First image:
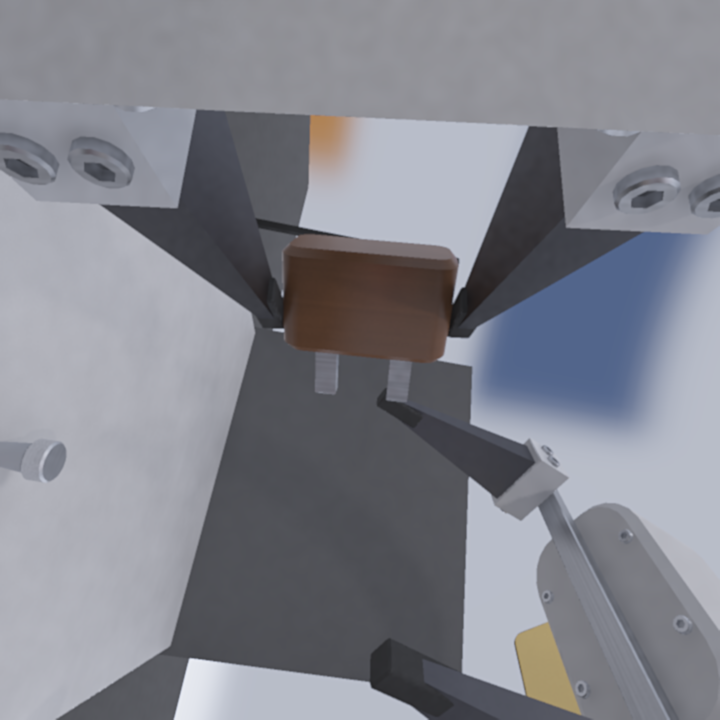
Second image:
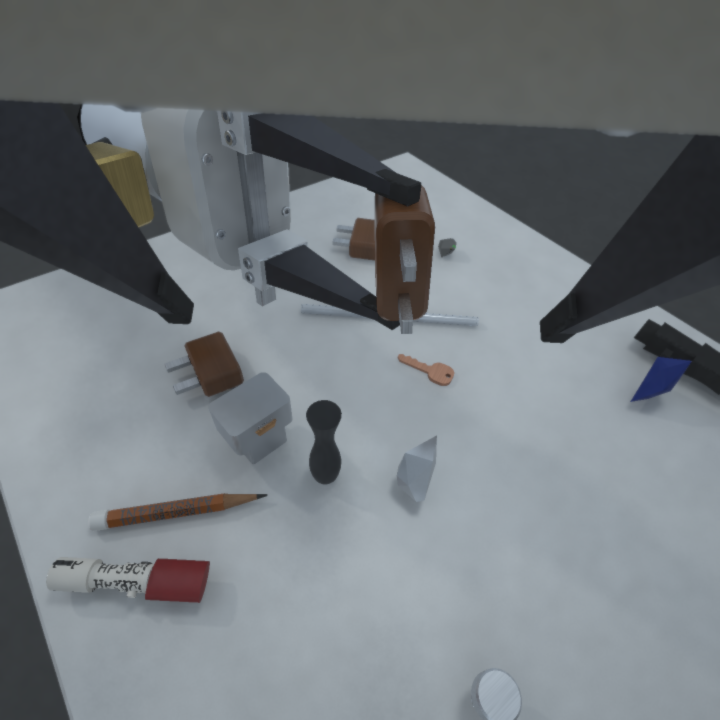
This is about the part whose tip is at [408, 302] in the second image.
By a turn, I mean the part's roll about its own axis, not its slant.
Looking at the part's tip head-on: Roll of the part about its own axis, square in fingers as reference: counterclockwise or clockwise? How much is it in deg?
counterclockwise, 4.6°

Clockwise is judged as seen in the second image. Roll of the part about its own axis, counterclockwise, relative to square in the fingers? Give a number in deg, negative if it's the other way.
4.6

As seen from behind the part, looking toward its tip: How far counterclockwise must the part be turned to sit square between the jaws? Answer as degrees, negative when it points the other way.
4.6

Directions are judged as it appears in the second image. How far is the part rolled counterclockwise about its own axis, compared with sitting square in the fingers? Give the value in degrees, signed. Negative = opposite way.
4.6
